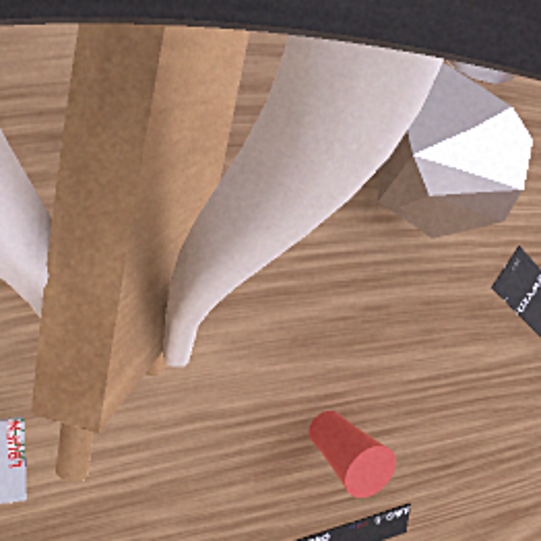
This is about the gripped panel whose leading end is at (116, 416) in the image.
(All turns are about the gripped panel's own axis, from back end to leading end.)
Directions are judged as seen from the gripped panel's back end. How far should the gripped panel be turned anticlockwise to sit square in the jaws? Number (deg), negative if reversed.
18
